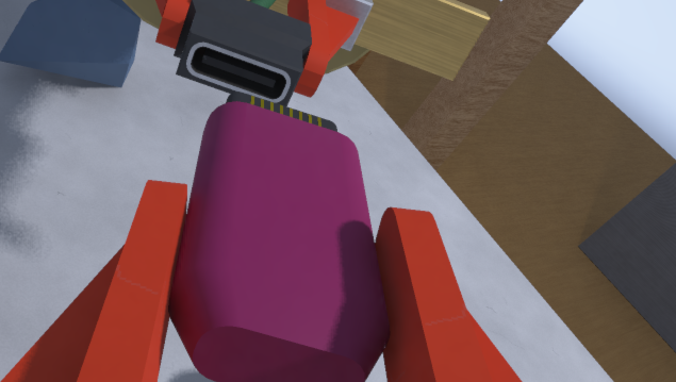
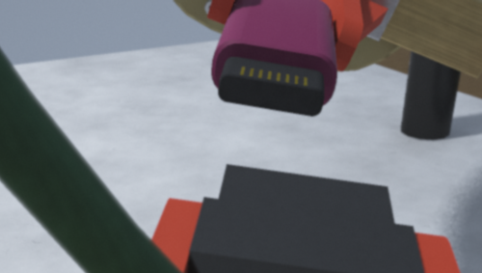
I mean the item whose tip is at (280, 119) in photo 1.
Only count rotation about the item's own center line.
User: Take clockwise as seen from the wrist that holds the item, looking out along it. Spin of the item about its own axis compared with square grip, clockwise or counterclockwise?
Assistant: clockwise

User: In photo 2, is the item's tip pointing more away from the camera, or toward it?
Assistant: toward
